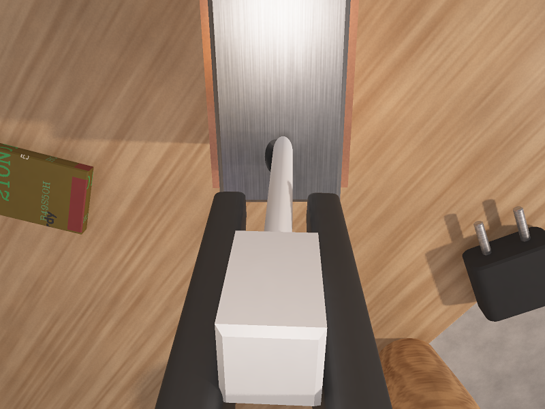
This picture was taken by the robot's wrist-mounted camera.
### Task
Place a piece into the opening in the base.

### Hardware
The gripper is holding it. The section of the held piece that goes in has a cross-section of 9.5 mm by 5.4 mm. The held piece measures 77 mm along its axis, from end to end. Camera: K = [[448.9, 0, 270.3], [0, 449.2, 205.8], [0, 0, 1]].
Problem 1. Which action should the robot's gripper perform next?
Tilt the piece's rear end 3 deg to the near side, pivoting on its tip. Move the piece 0.002 m left and 0.002 m to the far side. Then slide it straight in.

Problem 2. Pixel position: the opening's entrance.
(275, 157)

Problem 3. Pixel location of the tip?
(282, 152)

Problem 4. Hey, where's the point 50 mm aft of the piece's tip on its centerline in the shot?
(277, 251)

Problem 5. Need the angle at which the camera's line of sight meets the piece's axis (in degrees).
21 deg

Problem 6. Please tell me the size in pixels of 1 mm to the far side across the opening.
3.4

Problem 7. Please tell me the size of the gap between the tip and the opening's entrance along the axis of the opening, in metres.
0.002 m

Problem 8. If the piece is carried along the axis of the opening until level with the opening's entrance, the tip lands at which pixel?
(282, 150)

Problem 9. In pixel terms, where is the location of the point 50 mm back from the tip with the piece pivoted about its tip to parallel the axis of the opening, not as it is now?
(285, 236)
